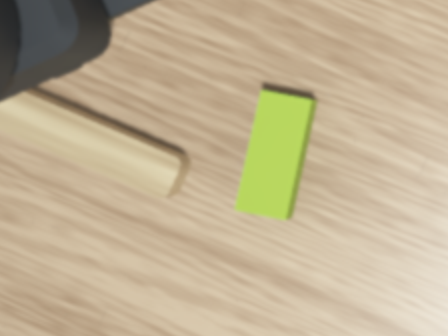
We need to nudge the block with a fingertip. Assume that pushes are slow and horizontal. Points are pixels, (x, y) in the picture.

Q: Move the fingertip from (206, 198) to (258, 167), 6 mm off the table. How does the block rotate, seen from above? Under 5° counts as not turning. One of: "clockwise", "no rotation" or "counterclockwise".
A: counterclockwise
